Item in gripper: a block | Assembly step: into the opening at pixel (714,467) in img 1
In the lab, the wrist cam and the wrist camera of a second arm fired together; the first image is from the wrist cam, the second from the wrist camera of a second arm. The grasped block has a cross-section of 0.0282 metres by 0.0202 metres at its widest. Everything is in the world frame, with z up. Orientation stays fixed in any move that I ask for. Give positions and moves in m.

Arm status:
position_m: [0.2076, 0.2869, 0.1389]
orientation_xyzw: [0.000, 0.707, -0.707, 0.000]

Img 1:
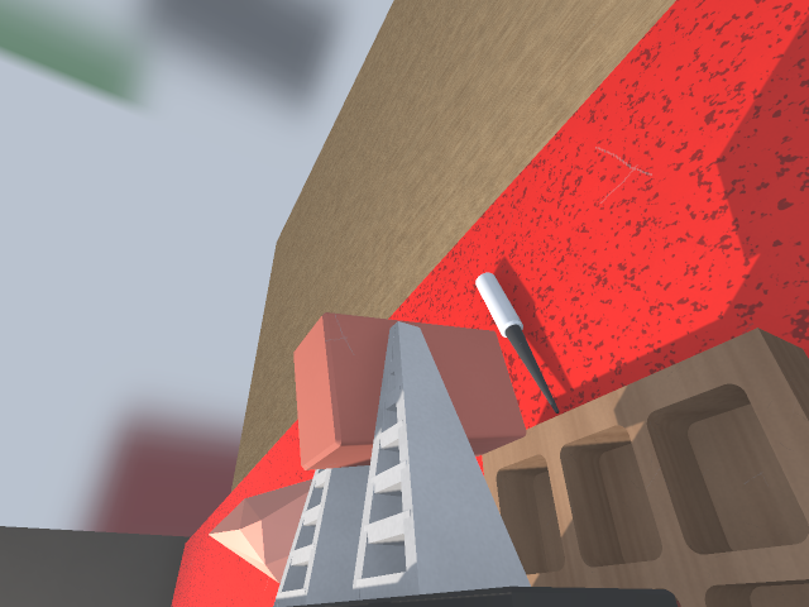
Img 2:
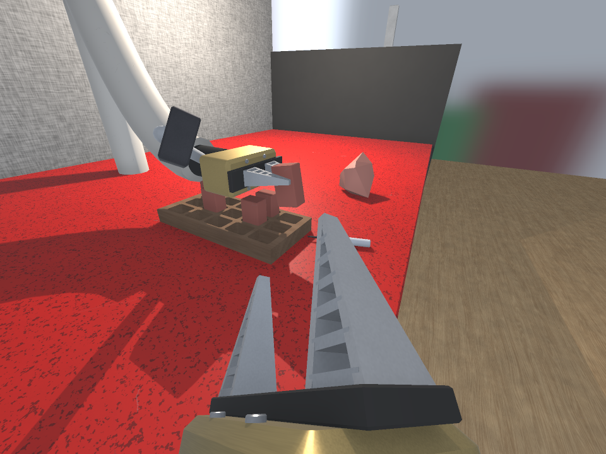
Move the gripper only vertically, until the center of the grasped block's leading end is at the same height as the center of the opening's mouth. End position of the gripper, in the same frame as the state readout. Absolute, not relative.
[0.2076, 0.2869, 0.1019]
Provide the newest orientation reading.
[0.000, 0.707, -0.707, 0.000]
